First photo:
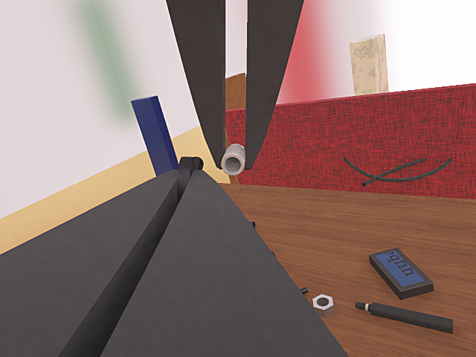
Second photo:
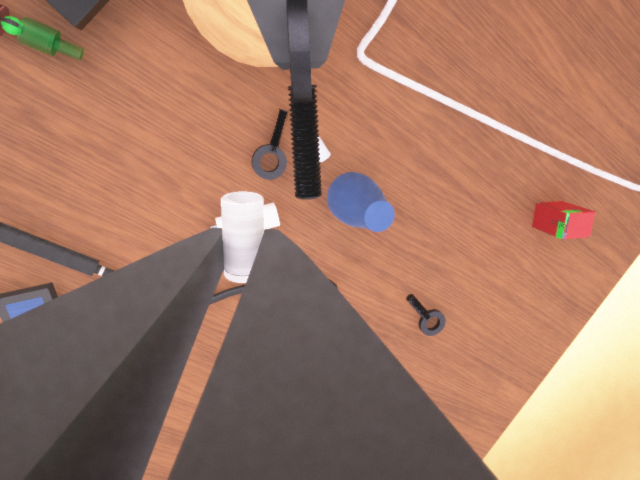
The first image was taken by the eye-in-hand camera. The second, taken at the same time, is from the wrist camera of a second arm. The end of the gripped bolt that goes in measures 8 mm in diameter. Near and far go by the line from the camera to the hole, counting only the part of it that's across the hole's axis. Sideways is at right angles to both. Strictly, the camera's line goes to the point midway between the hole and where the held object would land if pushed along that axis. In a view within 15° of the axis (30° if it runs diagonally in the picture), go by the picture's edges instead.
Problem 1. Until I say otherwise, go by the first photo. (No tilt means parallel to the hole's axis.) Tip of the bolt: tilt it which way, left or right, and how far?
4° to the right
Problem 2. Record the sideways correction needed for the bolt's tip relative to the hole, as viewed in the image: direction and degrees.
Right, 4°
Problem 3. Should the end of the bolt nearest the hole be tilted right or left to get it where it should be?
right
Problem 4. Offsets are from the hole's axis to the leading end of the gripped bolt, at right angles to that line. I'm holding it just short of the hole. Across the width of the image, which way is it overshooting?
To the left.
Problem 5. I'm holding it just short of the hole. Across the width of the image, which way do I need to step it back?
To the right.
